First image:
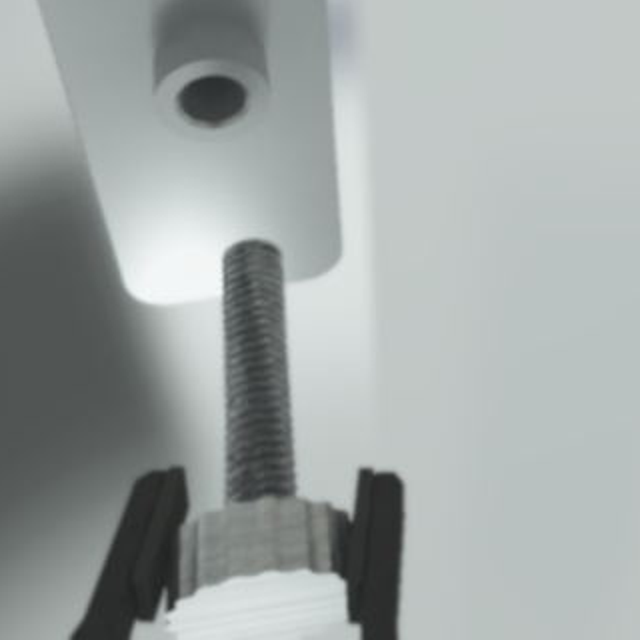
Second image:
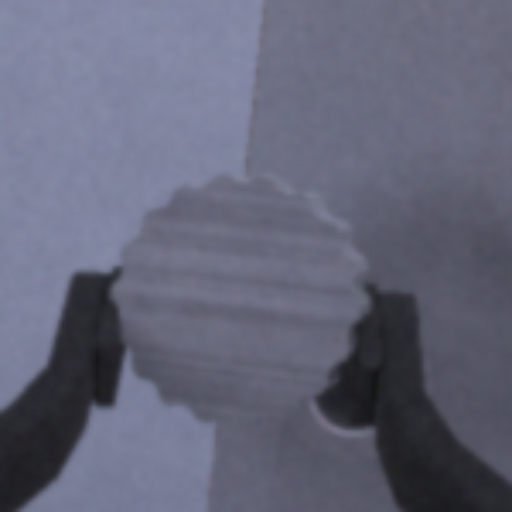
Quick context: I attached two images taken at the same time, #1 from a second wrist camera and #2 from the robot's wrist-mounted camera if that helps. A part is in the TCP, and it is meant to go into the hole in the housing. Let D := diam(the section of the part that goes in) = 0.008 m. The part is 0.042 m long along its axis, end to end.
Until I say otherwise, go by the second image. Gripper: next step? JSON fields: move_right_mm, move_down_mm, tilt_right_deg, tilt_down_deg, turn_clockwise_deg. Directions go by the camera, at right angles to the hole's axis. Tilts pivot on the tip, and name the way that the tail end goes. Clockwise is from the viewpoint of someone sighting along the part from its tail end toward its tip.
{"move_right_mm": 1.3, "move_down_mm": 13.2, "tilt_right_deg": -2, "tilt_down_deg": 1, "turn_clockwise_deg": 0}
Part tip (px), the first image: [252, 255]
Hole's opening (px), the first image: [213, 102]
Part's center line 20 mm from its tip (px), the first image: [257, 400]
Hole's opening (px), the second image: [352, 391]
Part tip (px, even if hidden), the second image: [315, 275]
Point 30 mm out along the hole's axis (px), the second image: [295, 431]
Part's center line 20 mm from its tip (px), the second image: [281, 286]
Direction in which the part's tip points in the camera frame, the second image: [0.27, -0.15, 0.95]
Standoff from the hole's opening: 15 mm
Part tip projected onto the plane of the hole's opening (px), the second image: [343, 266]
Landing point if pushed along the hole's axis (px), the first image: [244, 166]

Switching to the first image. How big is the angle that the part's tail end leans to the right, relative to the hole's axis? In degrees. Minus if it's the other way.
-2

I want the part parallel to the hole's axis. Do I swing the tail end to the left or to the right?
Right
